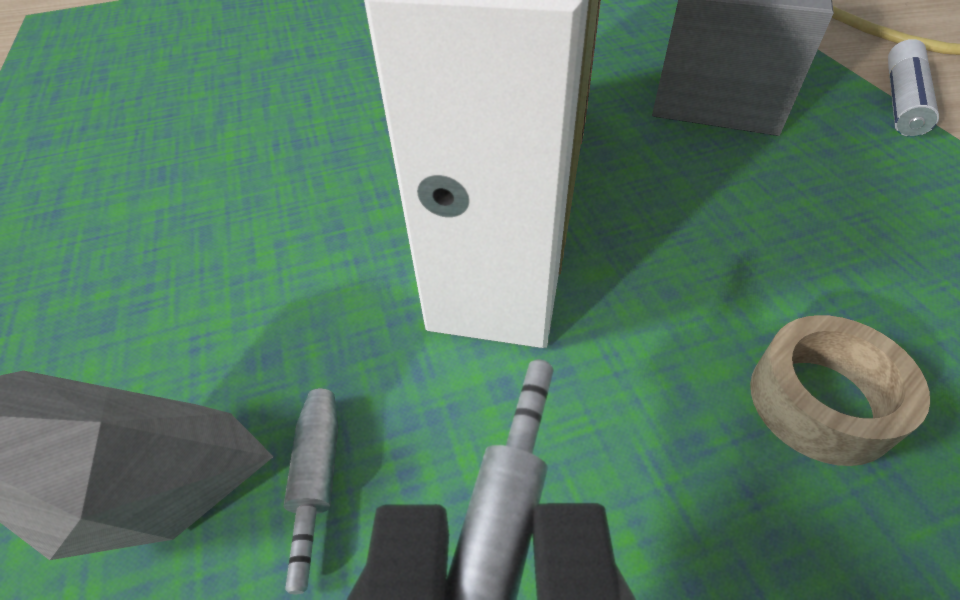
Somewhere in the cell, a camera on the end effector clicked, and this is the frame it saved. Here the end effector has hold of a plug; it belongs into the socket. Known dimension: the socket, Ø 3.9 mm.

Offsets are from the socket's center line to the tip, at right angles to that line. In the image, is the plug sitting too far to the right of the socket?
Yes
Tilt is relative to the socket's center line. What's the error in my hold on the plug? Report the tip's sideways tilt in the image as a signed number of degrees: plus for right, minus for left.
4°
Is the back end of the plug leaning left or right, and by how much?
Left, 4°
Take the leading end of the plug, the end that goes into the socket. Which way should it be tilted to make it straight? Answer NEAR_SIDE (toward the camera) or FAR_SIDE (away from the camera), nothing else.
FAR_SIDE
